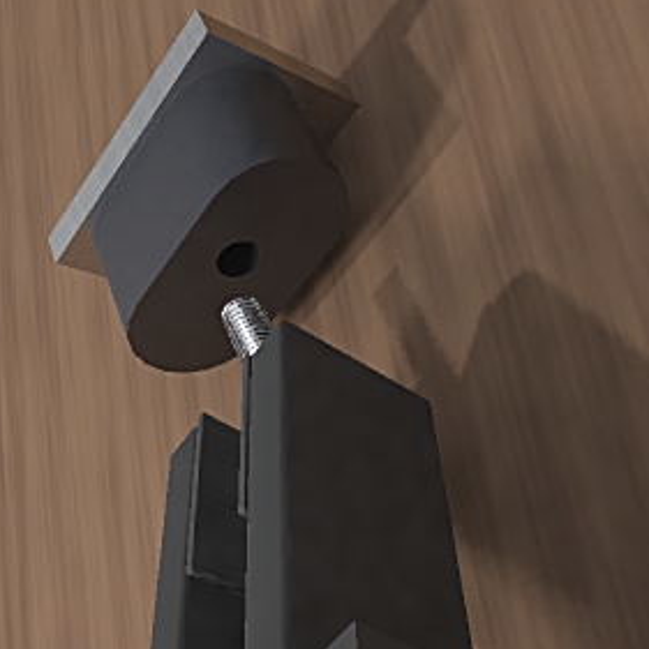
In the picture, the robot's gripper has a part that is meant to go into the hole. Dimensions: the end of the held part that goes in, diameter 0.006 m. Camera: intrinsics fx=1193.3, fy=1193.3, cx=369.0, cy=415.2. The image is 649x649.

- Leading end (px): (241, 311)
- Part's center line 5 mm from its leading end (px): (252, 336)
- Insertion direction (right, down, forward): [-0.36, -0.73, 0.58]
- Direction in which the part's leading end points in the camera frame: [-0.36, -0.73, 0.58]
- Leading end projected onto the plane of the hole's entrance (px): (225, 273)

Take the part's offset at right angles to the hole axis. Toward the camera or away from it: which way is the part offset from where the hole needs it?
Away

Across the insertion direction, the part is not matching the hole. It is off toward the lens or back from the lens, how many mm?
Back from the lens, 1.5 mm.
